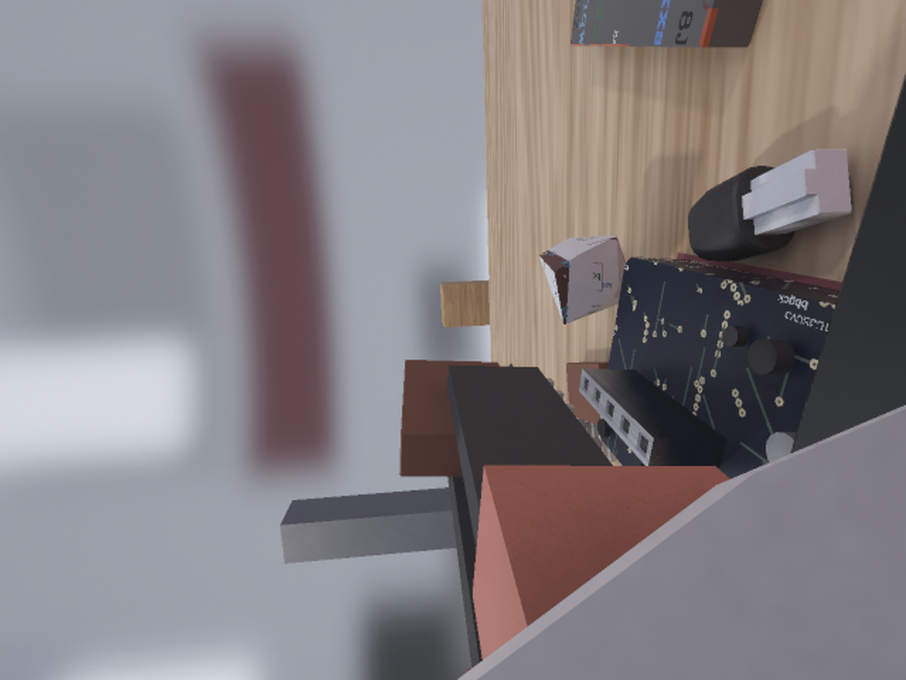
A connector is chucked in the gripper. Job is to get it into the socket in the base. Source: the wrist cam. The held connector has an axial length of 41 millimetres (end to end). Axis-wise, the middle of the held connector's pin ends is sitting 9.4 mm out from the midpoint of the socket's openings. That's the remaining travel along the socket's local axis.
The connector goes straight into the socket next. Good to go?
Yes. It's lined up and straight, so push it straight in.
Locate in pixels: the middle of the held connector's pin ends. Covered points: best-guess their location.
(572,410)
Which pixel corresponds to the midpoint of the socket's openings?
(609,410)
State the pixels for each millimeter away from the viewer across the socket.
1.9
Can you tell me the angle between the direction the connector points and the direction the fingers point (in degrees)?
90.1
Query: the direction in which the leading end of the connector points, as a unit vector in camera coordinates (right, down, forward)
[0.99, 0.03, 0.10]
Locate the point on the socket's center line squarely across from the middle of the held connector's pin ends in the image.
(572,409)
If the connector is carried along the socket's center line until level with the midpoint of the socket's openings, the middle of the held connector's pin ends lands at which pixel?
(609,410)
